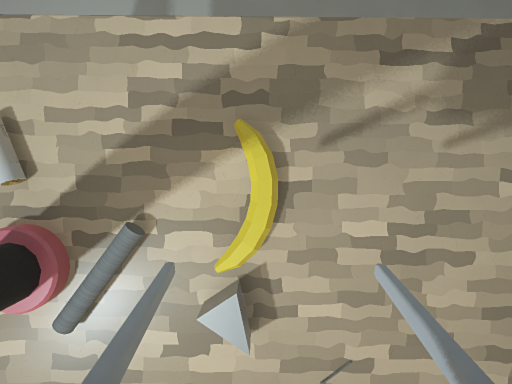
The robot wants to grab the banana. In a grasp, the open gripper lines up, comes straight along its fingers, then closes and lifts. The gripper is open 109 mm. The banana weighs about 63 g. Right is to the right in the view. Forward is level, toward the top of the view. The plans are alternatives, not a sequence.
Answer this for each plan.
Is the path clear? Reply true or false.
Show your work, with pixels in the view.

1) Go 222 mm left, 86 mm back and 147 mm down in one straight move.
Path of the gripper's tip: (274, 268) to (66, 301)
Height above the table: 139 mm to -8 mm
After 263 mm, a finger hits the table at (124, 303).
Answer: false

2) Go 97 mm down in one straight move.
Path of the gripper's tip: (274, 268) to (267, 233)
Height above the table: 139 mm to 41 mm
Nothing is in the way.
Answer: true

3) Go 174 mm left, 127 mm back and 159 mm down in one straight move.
Path of the gripper's tip: (274, 268) to (115, 331)
Height above the table: 139 mm to -20 mm
After 171 mm, a finger hits the triangular solid steel block at (209, 322).
Answer: false
